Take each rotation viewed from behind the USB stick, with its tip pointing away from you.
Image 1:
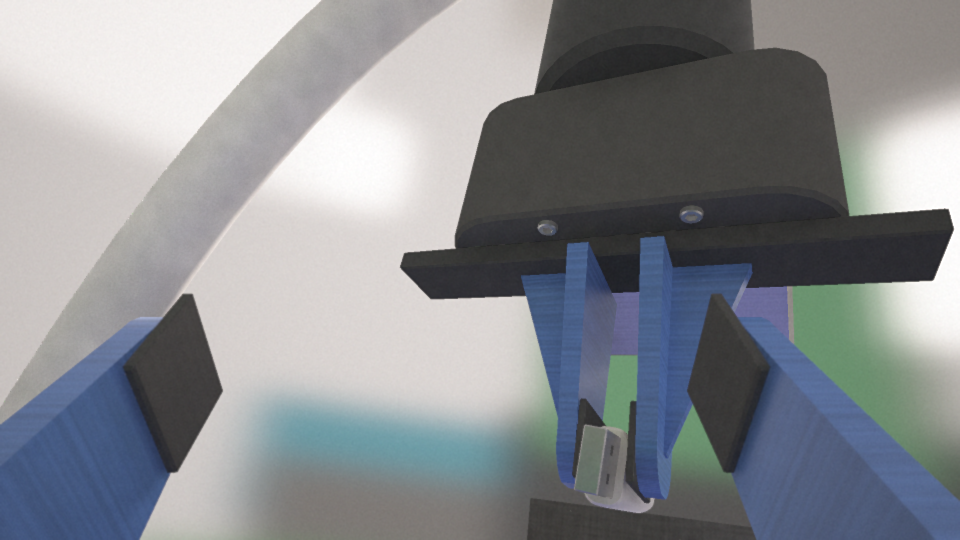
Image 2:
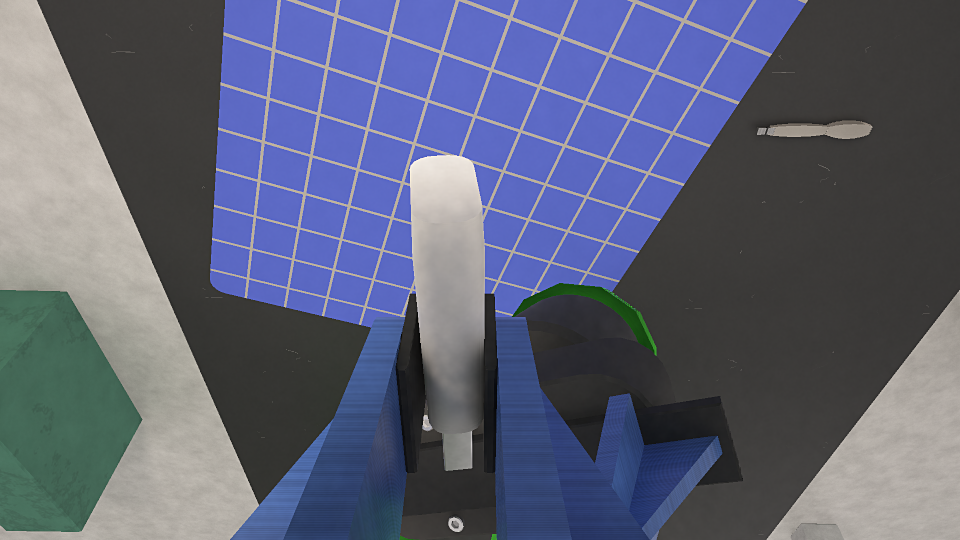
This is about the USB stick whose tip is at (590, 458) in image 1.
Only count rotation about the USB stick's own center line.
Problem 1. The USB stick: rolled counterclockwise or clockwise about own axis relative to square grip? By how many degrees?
Counterclockwise, 6 degrees
